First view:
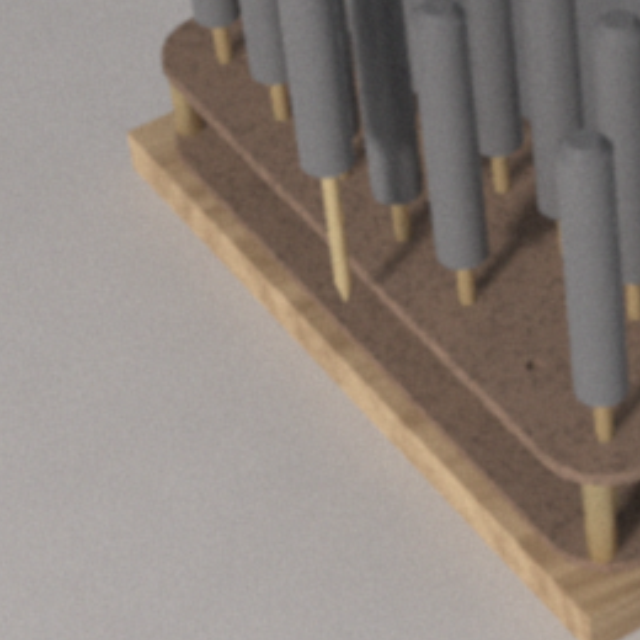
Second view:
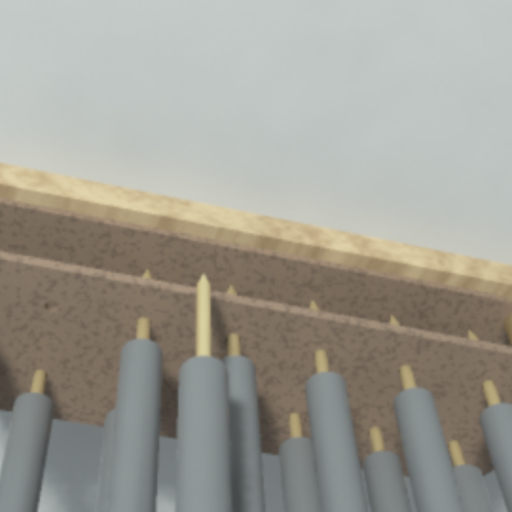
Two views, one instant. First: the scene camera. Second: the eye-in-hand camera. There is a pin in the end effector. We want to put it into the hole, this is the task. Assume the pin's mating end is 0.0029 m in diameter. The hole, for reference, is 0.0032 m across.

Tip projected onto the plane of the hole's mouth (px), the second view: [203, 265]
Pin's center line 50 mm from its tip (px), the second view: [203, 448]
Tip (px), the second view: [203, 274]
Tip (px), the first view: [346, 300]
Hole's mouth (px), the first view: [535, 365]
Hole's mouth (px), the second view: [52, 306]
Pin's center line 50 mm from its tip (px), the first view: [316, 70]
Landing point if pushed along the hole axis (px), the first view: [348, 314]

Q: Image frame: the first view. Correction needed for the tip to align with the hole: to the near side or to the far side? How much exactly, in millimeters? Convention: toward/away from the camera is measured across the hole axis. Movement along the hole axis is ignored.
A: Near side, 17.7 mm

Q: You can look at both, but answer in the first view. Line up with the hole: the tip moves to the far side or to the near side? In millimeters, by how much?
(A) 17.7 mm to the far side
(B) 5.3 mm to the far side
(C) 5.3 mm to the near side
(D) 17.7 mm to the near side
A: D
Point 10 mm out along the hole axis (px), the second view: [46, 335]
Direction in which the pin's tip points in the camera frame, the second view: [0.01, -0.65, 0.76]
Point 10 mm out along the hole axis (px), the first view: [531, 321]
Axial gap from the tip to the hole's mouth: 3.3 mm
